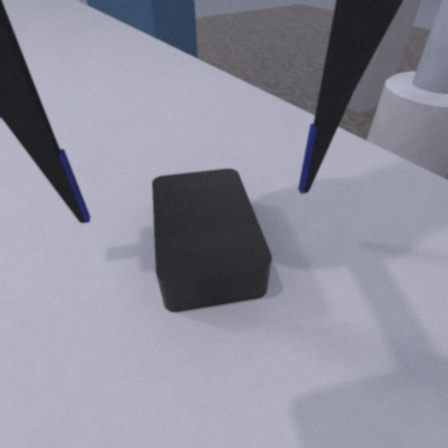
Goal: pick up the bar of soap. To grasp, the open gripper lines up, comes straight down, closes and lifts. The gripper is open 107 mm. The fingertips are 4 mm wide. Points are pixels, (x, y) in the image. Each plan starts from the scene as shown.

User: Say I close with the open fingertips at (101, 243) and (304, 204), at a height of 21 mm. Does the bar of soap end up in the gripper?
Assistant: Yes.

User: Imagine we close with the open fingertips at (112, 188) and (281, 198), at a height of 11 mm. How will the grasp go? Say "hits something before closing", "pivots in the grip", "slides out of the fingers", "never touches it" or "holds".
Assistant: slides out of the fingers

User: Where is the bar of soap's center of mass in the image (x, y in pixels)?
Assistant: (205, 230)

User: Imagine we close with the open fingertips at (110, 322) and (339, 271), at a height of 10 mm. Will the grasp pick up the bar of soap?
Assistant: No.

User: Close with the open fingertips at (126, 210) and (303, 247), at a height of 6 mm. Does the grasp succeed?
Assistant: Yes

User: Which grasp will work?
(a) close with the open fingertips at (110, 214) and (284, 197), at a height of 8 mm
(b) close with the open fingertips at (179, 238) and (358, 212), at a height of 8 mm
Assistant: (a)

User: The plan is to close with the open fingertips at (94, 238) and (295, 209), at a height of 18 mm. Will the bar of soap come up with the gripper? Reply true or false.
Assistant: true

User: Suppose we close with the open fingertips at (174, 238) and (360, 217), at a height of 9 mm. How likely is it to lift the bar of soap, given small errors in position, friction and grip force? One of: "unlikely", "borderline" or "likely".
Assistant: unlikely

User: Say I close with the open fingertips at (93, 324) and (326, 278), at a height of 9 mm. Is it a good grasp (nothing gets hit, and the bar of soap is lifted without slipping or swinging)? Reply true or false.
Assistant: false

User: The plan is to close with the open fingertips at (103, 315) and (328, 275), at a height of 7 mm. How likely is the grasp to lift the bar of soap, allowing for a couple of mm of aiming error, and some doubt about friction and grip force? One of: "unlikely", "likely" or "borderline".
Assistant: borderline
